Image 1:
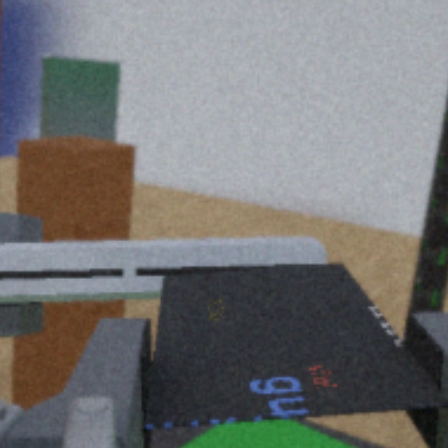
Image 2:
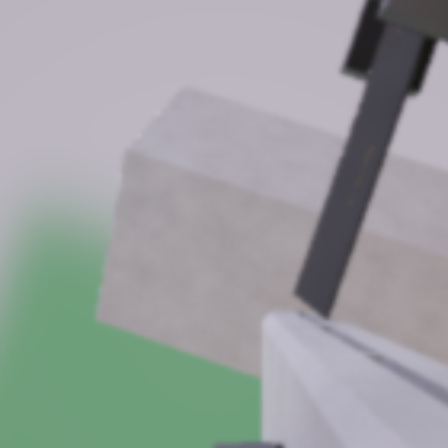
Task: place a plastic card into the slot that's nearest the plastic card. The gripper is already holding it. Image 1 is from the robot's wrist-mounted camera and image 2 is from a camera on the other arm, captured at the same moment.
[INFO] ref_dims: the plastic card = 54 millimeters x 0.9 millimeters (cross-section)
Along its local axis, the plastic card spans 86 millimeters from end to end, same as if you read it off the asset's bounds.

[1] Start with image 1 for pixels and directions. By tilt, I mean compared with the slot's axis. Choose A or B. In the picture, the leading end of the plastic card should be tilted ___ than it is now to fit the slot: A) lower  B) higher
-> A
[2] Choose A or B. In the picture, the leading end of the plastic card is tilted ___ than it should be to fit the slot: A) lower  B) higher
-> B
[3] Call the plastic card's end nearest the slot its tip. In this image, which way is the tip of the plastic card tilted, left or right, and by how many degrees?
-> Right, 2.5 degrees
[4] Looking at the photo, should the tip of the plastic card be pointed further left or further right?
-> It should be pointed further left.
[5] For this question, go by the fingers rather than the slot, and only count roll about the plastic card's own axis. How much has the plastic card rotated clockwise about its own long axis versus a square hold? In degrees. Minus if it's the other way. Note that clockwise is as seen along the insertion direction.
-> -3.6
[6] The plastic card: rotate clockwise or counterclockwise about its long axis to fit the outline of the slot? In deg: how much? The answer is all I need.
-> 3.6° clockwise
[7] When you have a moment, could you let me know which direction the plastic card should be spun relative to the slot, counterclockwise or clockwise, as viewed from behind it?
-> Clockwise
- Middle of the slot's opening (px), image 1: (226, 270)
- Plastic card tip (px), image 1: (252, 270)
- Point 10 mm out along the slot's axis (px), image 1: (230, 269)
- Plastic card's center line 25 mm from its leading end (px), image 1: (261, 298)
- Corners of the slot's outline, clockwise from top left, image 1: (135, 268), (316, 263), (316, 271), (135, 276)
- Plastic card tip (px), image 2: (308, 305)
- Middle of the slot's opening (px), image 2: (309, 317)
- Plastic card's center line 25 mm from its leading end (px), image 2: (343, 204)
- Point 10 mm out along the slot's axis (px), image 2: (309, 274)
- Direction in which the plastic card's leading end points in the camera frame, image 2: [-0.32, 0.94, 0.10]
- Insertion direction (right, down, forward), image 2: [0.00, 1.00, 0.05]
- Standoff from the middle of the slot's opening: 2.5 mm
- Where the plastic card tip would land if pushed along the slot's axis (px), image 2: (308, 316)
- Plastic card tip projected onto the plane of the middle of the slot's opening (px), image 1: (251, 270)
